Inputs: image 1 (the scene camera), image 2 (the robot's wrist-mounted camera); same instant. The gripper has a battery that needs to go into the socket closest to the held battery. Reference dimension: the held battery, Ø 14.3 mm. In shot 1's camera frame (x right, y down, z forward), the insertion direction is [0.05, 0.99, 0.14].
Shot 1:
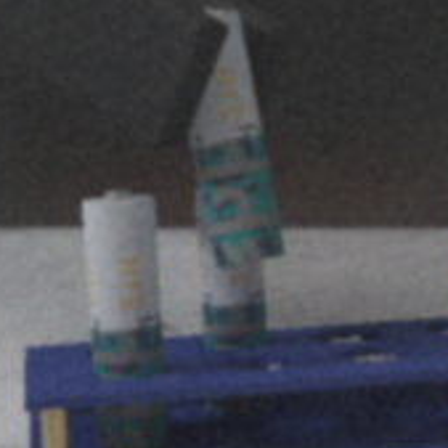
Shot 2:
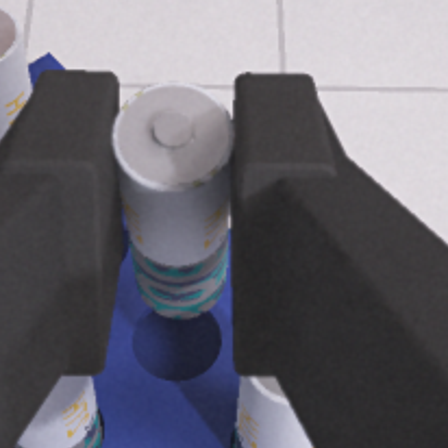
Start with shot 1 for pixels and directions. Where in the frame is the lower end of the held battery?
(250,262)

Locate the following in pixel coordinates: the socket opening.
(254,362)

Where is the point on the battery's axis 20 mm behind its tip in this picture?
(231,165)

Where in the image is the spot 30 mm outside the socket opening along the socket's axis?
(247,216)

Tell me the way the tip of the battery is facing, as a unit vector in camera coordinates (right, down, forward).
[0.19, 0.98, 0.03]

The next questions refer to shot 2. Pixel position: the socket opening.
(176,339)

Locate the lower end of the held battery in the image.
(181,276)

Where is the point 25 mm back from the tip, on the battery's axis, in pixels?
(177,215)

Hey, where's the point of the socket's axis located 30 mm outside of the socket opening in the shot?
(175,250)

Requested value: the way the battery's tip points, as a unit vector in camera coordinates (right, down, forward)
[-0.02, 0.43, 0.90]

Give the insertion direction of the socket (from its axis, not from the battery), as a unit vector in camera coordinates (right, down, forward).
[-0.03, 0.58, 0.81]

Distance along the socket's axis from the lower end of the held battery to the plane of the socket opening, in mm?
20.7 mm

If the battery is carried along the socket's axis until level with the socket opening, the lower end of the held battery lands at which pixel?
(181,334)

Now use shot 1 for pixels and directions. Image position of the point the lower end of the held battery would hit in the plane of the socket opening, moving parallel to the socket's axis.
(255,363)

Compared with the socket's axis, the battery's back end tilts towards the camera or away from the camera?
Away

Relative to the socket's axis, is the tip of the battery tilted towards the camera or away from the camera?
Towards

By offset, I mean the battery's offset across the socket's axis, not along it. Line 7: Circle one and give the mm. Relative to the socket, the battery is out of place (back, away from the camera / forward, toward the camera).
Forward, toward the camera, 1.2 mm

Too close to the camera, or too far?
Too close.

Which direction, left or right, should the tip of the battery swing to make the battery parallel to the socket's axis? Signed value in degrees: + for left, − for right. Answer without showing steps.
8.3
